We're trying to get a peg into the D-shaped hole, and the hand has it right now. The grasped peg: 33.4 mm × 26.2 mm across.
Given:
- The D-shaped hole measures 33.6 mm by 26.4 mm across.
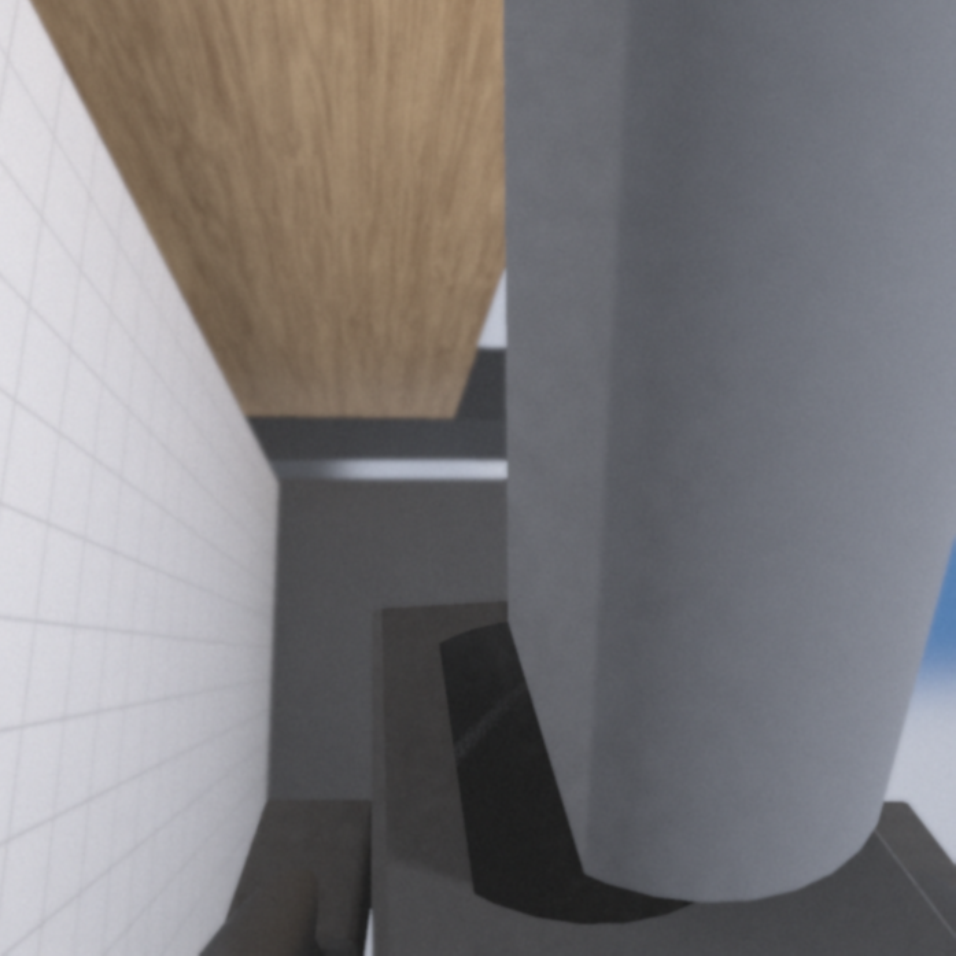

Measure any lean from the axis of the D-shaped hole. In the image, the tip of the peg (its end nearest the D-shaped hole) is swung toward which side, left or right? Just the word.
right

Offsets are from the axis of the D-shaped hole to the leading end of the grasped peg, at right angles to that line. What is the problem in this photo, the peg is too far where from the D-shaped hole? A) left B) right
B
